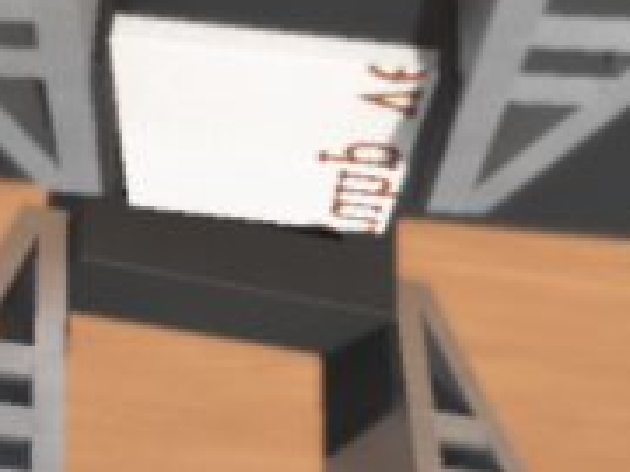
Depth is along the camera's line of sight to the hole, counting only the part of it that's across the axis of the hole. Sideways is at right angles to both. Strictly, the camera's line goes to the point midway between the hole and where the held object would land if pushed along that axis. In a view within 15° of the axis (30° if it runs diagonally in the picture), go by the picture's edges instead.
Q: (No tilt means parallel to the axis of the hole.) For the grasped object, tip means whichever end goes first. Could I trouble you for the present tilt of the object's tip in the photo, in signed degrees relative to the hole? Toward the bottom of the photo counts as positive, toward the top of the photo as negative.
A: +14.7°
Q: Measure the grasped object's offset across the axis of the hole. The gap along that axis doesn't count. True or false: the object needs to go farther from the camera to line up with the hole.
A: True
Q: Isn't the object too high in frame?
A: No
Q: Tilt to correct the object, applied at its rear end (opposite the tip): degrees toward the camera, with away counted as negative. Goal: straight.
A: -15.5°
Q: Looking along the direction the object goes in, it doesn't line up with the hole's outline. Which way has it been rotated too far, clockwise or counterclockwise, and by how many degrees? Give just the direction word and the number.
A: clockwise 3.8
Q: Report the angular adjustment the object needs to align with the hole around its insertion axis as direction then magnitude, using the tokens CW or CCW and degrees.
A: CCW 3.8
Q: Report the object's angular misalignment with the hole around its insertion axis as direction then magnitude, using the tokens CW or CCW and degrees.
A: CW 3.8
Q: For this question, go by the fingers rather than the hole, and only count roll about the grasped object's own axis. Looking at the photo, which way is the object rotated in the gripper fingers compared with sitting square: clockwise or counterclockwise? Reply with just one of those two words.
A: clockwise
